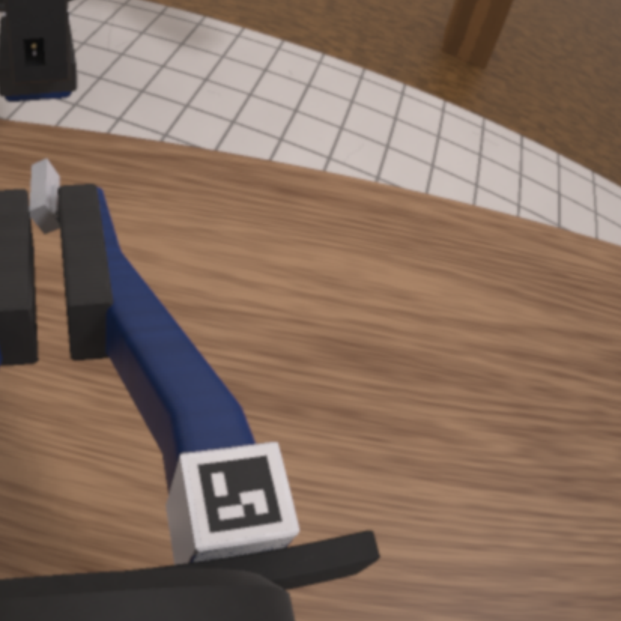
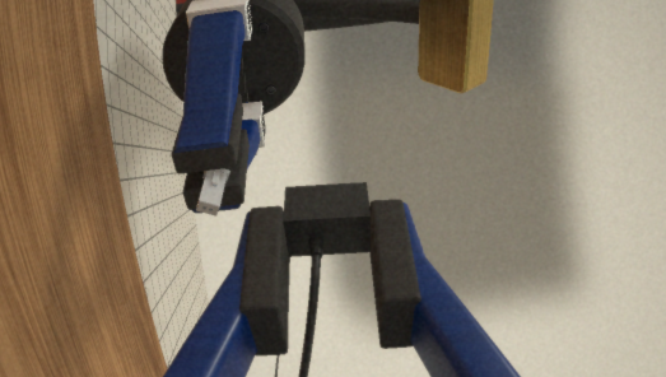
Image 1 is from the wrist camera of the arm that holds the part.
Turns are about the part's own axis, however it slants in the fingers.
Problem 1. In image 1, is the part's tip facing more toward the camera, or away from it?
Away
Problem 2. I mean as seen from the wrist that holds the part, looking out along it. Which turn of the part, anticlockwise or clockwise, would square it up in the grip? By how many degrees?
26° clockwise
